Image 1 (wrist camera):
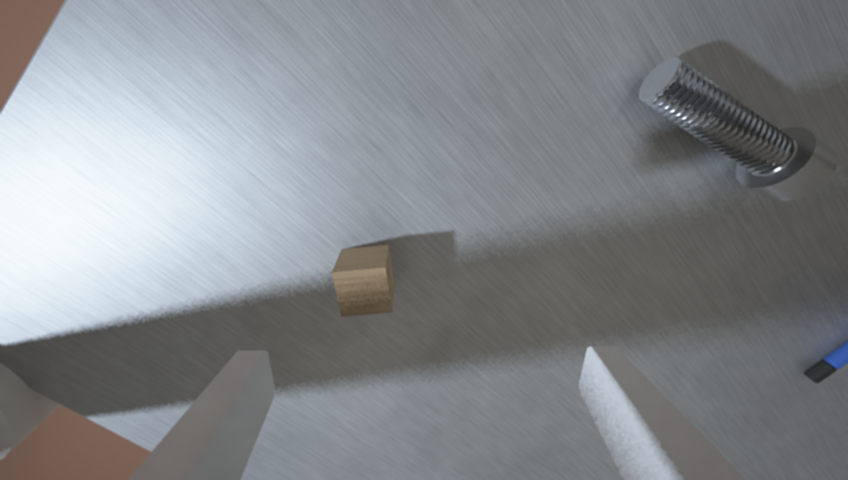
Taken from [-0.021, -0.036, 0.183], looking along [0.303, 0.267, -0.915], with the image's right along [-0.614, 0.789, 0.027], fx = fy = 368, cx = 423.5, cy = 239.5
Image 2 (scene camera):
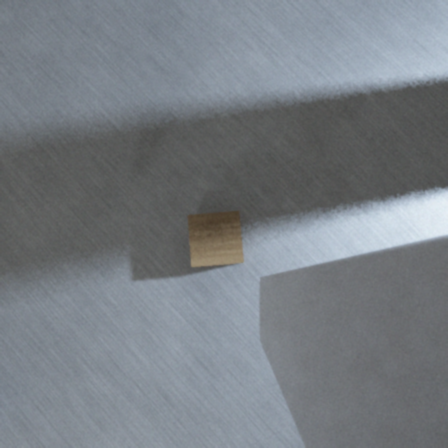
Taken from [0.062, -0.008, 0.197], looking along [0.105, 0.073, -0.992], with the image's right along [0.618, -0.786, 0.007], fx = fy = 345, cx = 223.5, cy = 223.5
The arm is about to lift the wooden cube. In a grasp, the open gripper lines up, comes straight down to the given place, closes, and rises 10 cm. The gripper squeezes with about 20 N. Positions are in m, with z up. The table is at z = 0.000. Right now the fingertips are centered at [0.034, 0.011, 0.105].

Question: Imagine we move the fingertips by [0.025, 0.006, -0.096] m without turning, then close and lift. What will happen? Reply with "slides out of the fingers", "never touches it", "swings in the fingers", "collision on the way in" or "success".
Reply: success
